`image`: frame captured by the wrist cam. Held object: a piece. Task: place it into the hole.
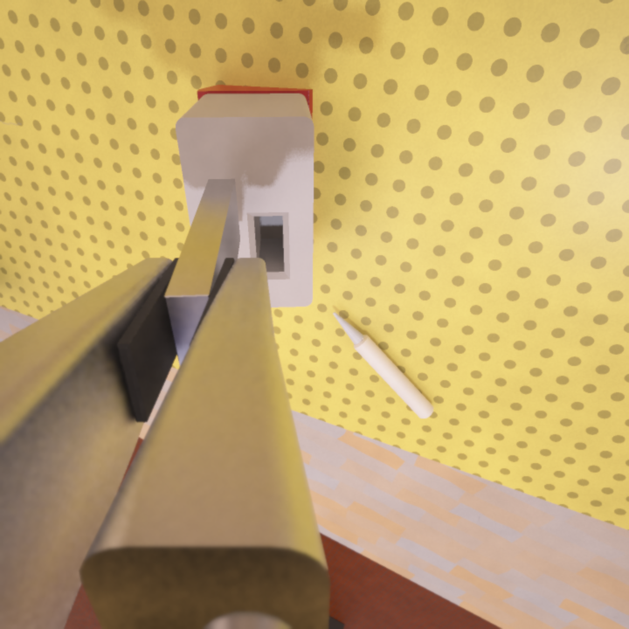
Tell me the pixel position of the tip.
[225, 210]

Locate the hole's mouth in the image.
[269, 247]

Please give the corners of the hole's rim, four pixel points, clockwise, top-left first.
[253, 218], [282, 218], [284, 274], [257, 275]

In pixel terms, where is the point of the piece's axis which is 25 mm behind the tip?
[215, 251]

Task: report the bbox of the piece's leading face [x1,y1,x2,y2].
[208, 178, 240, 239]

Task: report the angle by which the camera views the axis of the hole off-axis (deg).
25

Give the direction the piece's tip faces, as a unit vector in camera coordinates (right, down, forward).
[-0.06, -0.57, 0.82]

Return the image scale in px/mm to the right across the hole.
3.2

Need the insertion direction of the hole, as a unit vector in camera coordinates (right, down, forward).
[-0.05, -0.55, 0.84]

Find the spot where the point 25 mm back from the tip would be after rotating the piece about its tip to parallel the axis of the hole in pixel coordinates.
[213, 249]

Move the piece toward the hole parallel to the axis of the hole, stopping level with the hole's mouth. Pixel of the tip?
[228, 199]

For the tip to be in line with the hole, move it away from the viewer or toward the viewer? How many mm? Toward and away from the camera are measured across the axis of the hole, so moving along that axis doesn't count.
13.1 mm away

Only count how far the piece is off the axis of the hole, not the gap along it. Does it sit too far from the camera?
No.

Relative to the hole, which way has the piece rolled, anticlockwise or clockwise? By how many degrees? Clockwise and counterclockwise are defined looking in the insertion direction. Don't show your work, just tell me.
0°

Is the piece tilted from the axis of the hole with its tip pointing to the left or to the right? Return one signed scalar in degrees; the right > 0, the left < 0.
-1

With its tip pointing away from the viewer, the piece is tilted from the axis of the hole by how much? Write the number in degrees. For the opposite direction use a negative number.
-1

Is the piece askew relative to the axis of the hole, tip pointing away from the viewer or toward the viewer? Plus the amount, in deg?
1° toward
